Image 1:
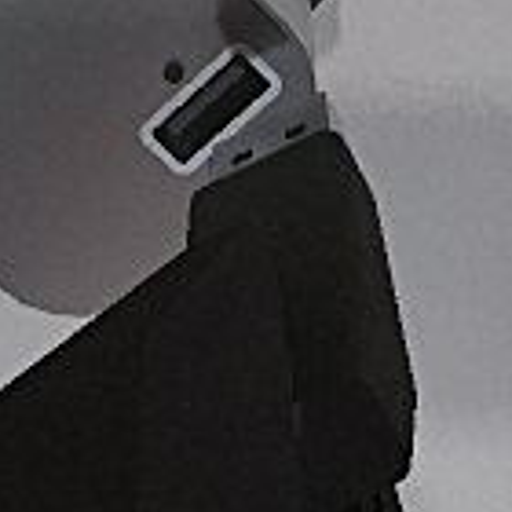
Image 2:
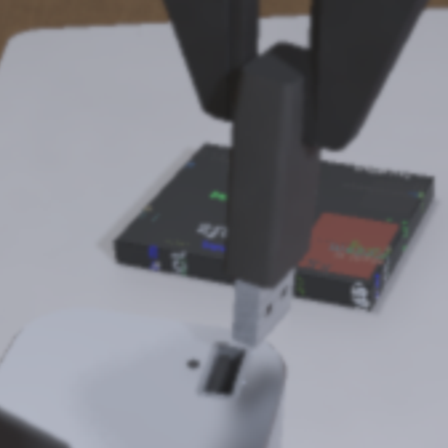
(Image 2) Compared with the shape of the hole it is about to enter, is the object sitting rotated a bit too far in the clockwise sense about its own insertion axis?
Yes
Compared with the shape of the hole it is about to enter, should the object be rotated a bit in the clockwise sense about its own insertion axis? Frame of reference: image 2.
No
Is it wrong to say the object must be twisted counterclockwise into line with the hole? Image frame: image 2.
No
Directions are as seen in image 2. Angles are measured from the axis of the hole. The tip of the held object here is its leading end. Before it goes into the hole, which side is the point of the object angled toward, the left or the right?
It's angled toward the left.
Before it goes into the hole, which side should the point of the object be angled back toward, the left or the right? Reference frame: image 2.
It should be angled back toward the right.
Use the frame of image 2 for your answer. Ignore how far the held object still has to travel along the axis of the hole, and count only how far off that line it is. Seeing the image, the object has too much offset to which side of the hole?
The right
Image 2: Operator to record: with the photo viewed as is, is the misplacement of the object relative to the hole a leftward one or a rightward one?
Rightward
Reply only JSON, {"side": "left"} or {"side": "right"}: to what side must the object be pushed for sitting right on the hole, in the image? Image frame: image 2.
{"side": "left"}
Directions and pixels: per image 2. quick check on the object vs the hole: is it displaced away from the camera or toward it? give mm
away from the camera, 3.8 mm
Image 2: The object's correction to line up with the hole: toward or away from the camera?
Toward
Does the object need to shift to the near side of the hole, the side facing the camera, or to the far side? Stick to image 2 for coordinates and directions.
near
